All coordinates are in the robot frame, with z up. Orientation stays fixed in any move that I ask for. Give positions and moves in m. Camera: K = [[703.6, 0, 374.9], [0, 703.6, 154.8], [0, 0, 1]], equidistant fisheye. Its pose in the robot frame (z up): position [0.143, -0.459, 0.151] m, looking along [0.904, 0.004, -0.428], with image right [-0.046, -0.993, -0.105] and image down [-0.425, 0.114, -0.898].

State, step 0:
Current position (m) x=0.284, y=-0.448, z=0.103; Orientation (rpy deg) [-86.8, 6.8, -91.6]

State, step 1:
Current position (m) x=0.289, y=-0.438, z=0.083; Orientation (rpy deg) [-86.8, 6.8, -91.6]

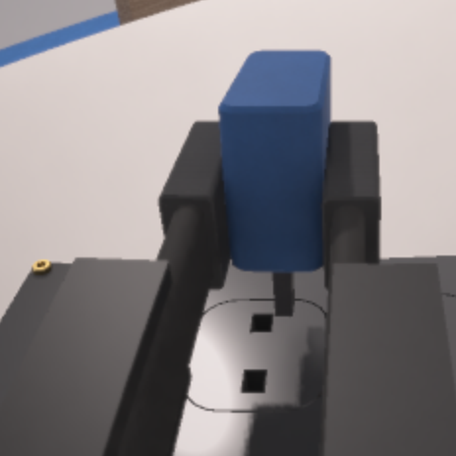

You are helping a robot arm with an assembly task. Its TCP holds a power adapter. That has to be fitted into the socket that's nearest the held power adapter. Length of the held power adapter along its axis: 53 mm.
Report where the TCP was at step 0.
x=0.284, y=-0.448, z=0.103
